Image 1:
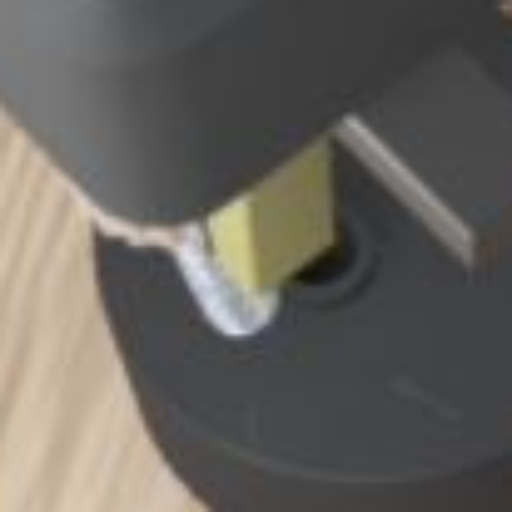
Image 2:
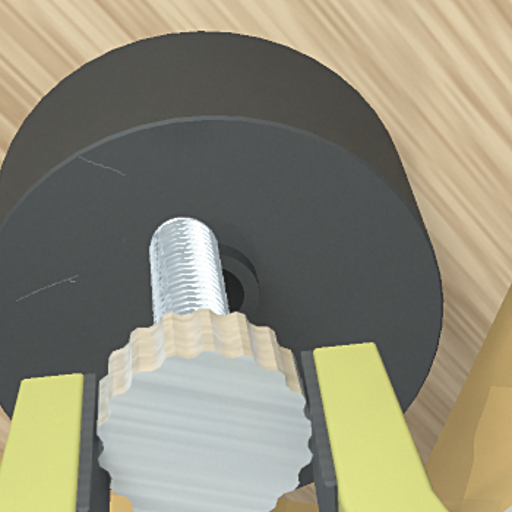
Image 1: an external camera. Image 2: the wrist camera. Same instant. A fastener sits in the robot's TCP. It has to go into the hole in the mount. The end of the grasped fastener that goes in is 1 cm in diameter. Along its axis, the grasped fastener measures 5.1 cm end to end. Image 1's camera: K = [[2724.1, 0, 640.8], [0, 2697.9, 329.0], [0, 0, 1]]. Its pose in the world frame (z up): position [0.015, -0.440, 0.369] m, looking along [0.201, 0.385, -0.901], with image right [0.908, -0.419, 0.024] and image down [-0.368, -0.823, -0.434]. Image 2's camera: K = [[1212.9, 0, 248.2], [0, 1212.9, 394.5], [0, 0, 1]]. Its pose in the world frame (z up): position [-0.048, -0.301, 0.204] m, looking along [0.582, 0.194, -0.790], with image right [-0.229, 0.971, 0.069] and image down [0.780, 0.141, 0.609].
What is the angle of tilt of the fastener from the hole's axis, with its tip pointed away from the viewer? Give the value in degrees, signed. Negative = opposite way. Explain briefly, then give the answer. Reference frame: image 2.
If it were straight, the fastener would be seen about 31° from end-on
It's seen about 25° from end-on
Its rear end leans 31 - 25 = 6° toward the viewer, so its tip points away from the viewer
=> 6

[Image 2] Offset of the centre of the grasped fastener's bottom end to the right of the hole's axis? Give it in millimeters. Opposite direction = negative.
-3.6

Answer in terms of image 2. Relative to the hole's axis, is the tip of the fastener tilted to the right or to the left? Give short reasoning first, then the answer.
Tip at [183, 246]
50 mm back along its center line: [206, 440]
If it were straight, that would be at [194, 474]
The difference has a component of 13.6 px to the right
At about 8.96 px/mm, that's 13.6 / 8.96 = 1.5 mm
Its rear end leans asin(1.5 / 50) = 2° that way, so its tip points to the left
=> Left

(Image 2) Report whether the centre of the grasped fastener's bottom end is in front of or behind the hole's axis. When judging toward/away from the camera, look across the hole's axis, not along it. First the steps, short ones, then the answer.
Image 2: tip at [183, 246], hole at [210, 296]
Image 1: tip at [242, 301], hole at [317, 250]
Let g be the gap along the axis, d the offset away from image 2's camera, and s the offset to the right in image 2
s ≈ -3.6 mm
In image 2 it looks -7.4 mm out along the axis: 0.55 g + 0.84 d + 0.01 s = -7.4
In image 1 it looks -10.6 mm across the axis (right is positive): 0.88 d - 0.47 s = -10.6
Solving: g = 7.9 mm, d = -14.0 mm
=> In front
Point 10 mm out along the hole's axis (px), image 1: [310, 215]
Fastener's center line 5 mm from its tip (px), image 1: [234, 285]
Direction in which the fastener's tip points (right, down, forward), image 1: [0.07, 0.40, 0.91]
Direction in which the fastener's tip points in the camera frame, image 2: [-0.10, -0.53, 0.84]
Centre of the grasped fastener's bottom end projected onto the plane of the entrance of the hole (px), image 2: [181, 219]
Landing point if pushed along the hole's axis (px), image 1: [249, 327]

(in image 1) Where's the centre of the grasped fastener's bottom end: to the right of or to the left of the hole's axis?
Left

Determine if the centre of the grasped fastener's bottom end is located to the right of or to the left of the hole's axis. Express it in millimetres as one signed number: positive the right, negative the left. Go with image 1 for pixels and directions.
-10.9

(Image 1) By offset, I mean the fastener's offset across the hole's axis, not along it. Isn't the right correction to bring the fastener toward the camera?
No
